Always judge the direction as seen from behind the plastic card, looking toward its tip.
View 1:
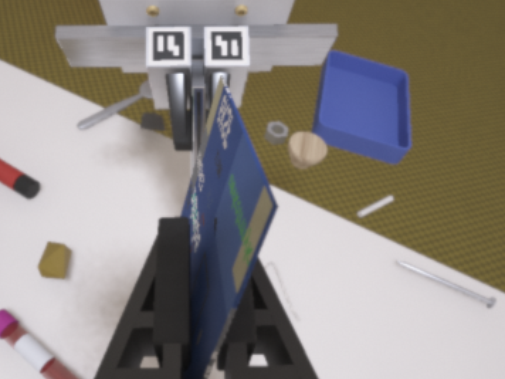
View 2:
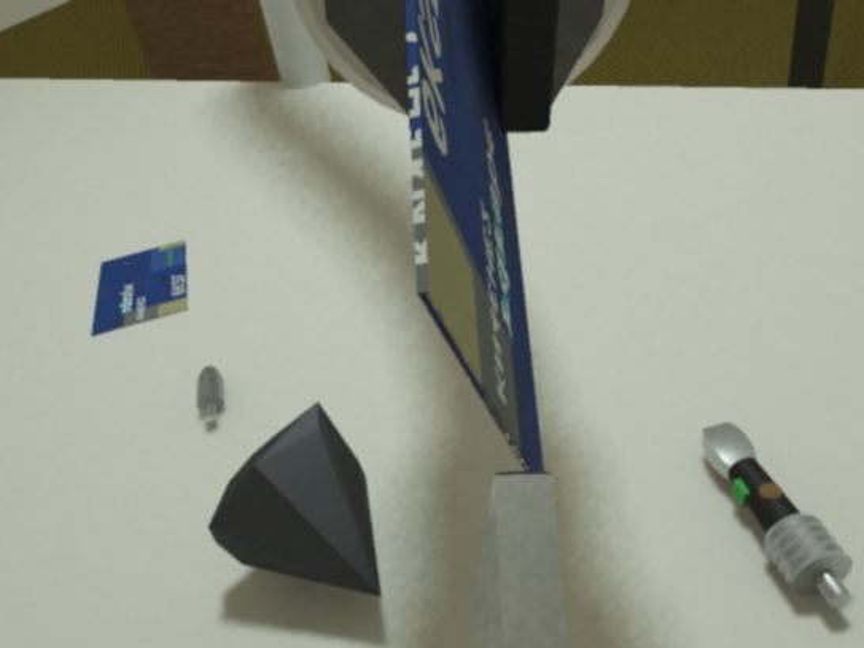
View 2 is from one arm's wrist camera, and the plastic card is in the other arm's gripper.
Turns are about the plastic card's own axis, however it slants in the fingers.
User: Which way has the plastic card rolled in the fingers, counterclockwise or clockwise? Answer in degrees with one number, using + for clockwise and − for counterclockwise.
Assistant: 16
